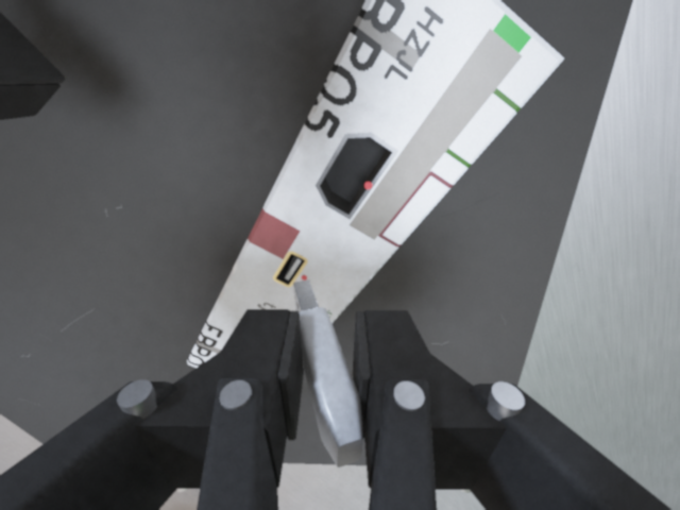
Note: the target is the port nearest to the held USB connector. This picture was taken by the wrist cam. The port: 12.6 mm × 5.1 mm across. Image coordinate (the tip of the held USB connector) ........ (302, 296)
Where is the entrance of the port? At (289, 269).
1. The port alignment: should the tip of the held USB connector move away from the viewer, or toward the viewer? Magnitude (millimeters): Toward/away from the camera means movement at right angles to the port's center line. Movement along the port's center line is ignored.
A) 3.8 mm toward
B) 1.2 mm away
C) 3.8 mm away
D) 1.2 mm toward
C
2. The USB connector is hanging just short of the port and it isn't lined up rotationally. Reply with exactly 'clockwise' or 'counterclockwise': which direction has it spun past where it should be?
counterclockwise
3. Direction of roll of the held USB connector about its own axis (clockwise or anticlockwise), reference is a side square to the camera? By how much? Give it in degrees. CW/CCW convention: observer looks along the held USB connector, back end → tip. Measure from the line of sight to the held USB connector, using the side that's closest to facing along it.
clockwise, 10 degrees
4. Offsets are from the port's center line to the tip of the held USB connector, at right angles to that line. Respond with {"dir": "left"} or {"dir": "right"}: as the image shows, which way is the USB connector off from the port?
{"dir": "right"}
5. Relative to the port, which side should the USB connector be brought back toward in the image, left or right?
Left
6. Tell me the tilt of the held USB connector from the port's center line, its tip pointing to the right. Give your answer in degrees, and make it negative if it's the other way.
-22
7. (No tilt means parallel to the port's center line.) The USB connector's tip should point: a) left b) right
b
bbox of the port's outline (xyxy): [275, 252, 305, 285]
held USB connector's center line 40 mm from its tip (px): (347, 445)
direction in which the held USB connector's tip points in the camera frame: [-0.30, -0.57, 0.77]
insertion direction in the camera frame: [0.08, -0.56, 0.83]
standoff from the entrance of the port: 14.3 mm
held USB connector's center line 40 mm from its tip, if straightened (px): (258, 452)
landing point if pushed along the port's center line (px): (310, 266)
